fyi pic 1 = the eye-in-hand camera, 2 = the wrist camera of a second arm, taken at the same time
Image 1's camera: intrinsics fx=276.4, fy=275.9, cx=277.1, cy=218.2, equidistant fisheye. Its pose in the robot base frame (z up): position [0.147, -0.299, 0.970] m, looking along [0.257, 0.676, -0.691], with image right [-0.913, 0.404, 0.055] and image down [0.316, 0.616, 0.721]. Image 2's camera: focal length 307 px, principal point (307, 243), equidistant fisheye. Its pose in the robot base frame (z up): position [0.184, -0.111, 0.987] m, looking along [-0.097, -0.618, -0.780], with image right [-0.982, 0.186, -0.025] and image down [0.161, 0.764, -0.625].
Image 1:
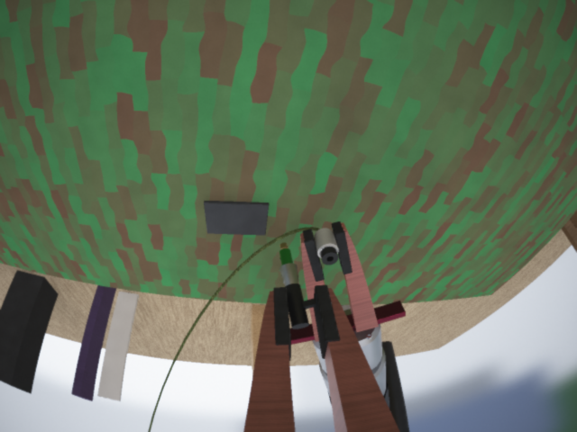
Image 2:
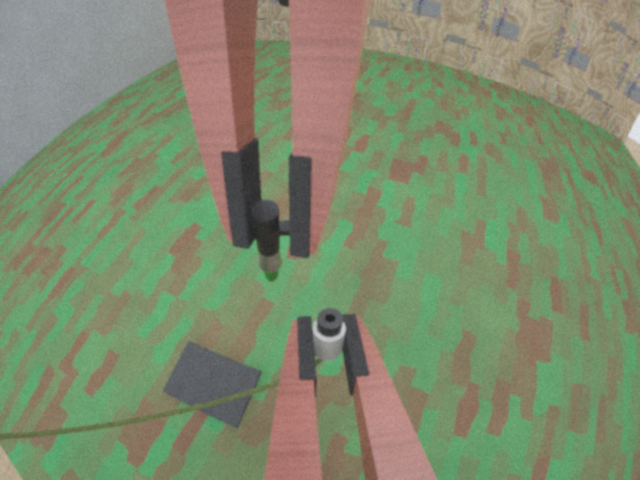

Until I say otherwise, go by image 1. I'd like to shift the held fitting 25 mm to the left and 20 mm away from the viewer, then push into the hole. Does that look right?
Not yet. That move goes the wrong way. Tilt the held fitting's back end 4° to the left and 19° toward the viewer, pivoting on its tip. Move the held fitting 25 mm to the right and 20 mm away from the viewer. Then push it straight in.
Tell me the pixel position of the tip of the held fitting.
(283, 244)
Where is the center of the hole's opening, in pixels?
(330, 259)
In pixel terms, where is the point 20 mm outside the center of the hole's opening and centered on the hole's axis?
(336, 282)
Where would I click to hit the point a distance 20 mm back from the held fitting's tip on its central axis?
(289, 275)
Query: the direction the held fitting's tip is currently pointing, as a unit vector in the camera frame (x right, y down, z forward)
[-0.16, -0.77, 0.61]
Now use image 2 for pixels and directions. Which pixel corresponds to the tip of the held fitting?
(271, 278)
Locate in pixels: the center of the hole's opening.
(330, 318)
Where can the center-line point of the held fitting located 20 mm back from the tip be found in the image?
(269, 255)
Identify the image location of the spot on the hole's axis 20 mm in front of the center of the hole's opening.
(333, 283)
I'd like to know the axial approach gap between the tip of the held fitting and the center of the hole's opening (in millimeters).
2
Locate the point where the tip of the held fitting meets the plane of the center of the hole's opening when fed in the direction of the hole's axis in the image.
(272, 280)
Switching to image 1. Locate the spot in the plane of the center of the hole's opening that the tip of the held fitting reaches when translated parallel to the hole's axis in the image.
(283, 242)
